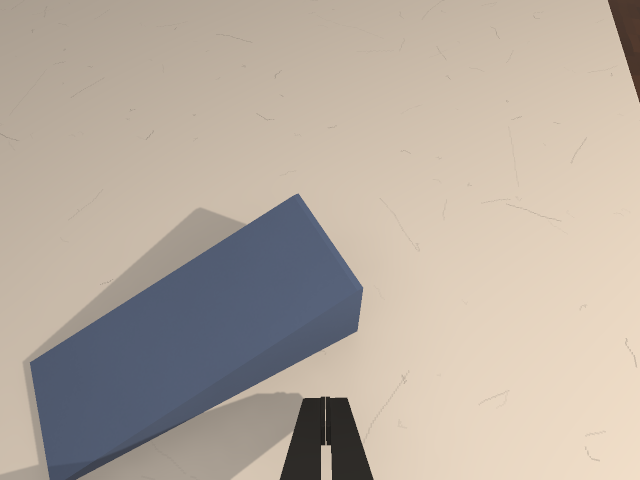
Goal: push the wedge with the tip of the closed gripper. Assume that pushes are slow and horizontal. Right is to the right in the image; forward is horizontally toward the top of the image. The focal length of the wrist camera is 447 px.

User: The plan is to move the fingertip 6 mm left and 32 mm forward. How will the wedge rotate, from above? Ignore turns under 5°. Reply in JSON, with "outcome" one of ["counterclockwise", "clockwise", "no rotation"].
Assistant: {"outcome": "counterclockwise"}
